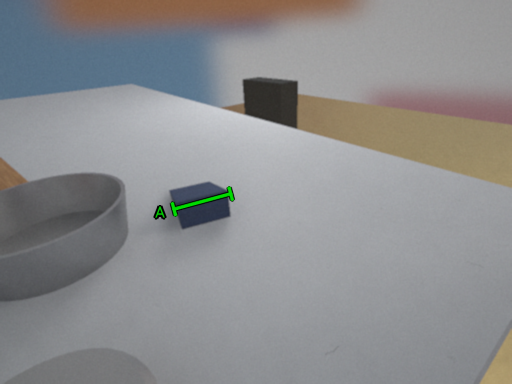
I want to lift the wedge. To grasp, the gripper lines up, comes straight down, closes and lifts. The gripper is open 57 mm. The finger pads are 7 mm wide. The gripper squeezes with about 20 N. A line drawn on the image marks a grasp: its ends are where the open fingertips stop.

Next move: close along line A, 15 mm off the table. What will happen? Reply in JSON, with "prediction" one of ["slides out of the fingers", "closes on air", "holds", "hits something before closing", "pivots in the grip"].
{"prediction": "holds"}
